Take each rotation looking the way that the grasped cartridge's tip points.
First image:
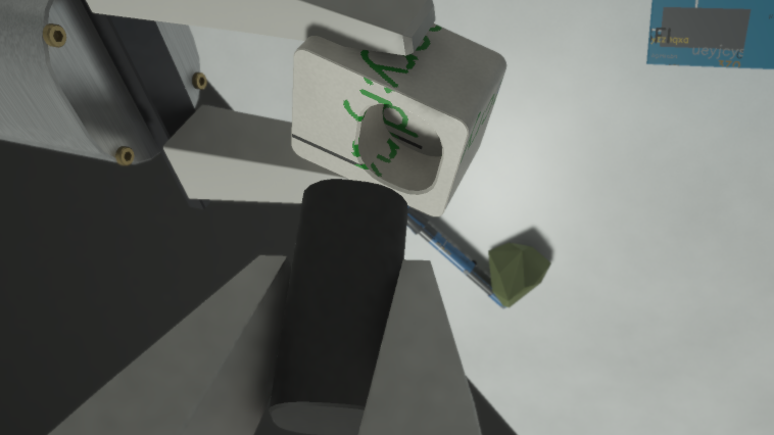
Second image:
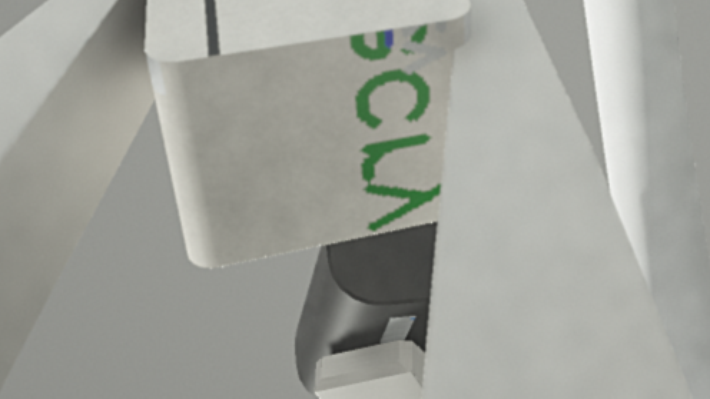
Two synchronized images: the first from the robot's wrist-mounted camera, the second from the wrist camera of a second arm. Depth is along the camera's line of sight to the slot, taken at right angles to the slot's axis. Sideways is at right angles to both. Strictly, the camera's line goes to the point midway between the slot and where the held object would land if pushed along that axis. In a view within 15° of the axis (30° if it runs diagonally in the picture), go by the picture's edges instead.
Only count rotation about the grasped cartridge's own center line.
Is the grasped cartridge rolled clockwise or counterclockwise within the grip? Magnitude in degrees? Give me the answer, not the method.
10° clockwise
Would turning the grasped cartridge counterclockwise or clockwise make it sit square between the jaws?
Counterclockwise
